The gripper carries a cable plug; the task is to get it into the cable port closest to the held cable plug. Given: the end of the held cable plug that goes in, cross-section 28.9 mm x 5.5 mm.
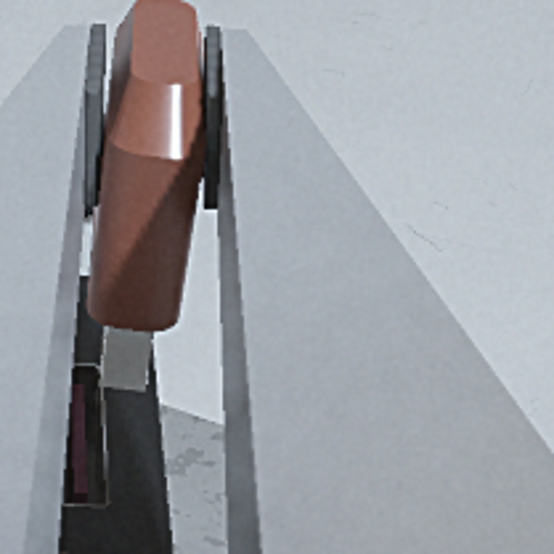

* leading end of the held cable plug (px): [125, 322]
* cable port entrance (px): [79, 431]
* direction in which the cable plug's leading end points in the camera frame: [-0.11, 0.87, 0.48]
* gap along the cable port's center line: 1.64 cm
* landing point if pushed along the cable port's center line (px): [113, 428]
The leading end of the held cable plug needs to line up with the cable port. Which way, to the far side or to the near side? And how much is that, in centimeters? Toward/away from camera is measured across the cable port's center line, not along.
near side, 0.14 cm
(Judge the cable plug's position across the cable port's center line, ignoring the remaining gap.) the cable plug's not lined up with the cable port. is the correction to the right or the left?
to the left
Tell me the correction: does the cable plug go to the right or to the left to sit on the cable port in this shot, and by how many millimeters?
To the left, 4.4 millimeters
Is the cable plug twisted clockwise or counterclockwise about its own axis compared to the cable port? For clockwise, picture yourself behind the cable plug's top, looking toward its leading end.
clockwise
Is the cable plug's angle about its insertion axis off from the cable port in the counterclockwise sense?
No.
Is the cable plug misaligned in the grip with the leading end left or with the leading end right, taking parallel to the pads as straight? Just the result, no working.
left
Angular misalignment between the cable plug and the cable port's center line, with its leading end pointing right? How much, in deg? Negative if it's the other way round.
-1
